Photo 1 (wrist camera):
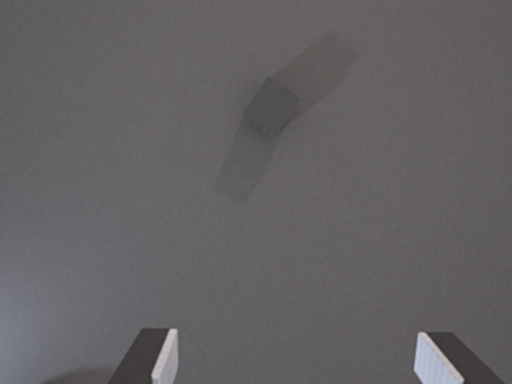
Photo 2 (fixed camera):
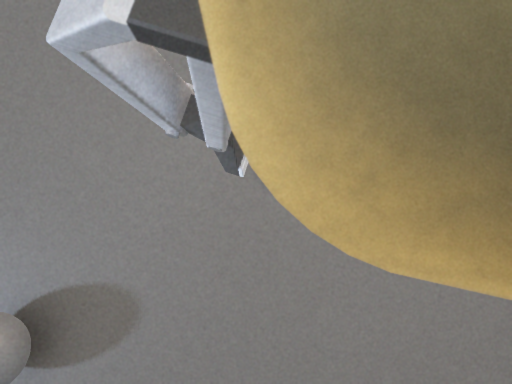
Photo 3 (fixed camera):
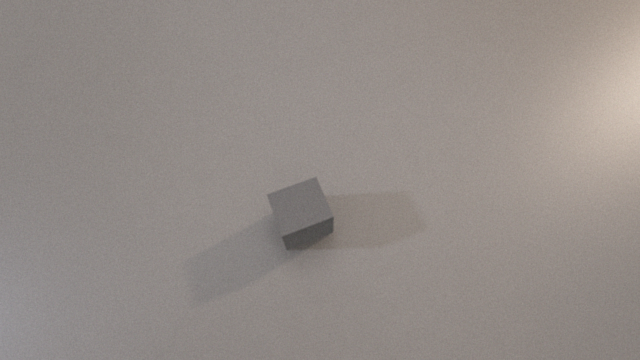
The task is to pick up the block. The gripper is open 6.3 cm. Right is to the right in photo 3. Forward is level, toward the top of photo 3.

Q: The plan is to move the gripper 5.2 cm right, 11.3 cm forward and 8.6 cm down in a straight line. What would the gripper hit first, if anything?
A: Nothing
